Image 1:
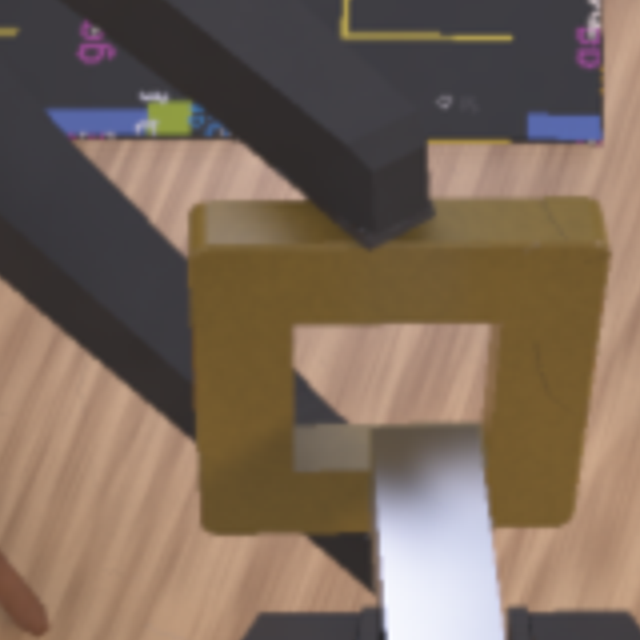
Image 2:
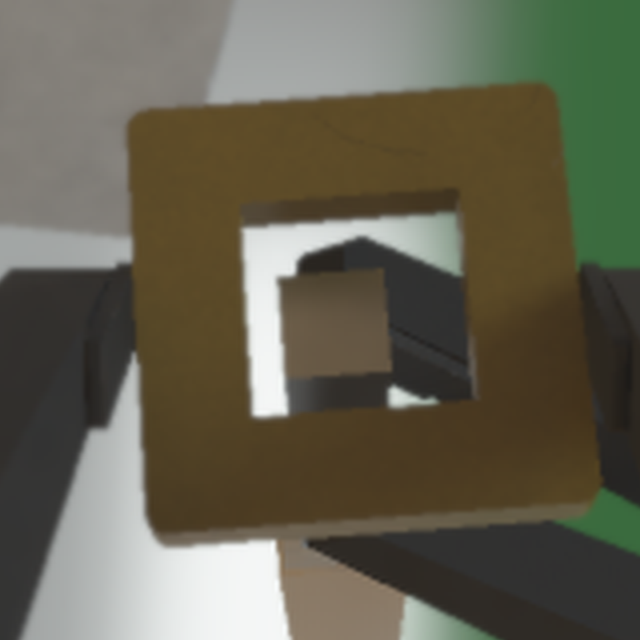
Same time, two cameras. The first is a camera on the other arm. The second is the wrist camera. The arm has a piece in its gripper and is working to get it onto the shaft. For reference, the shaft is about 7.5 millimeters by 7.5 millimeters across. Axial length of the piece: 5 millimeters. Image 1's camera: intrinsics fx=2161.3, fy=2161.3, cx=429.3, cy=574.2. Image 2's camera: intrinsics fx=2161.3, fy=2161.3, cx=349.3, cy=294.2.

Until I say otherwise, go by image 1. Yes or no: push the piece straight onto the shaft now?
Yes. It's lined up and straight, so slide it straight on.

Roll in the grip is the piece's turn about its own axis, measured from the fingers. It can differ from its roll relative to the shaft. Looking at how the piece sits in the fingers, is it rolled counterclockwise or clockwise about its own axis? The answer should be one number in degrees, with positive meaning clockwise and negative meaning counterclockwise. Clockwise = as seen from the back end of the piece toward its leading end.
-4
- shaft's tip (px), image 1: (421, 463)
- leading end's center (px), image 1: (395, 399)
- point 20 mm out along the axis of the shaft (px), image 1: (403, 279)
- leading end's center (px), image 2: (357, 322)
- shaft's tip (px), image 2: (333, 323)
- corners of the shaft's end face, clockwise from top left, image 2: (276, 276), (383, 268), (392, 371), (283, 379)
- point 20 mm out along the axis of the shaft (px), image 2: (330, 225)
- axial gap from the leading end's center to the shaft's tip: 5.1 mm
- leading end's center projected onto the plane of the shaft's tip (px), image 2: (357, 344)
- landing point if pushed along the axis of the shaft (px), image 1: (399, 449)
